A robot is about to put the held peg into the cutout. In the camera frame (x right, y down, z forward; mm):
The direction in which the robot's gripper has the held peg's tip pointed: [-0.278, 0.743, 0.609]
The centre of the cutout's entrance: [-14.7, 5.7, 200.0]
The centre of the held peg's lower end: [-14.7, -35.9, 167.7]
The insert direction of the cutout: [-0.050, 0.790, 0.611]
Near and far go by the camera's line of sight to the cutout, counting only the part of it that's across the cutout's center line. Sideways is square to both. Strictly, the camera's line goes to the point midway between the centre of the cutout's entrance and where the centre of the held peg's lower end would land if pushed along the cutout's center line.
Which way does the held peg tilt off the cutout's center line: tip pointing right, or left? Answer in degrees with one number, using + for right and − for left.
-13
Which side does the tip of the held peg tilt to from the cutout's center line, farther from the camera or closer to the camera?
farther
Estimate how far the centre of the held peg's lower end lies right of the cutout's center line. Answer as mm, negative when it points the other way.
-2.6
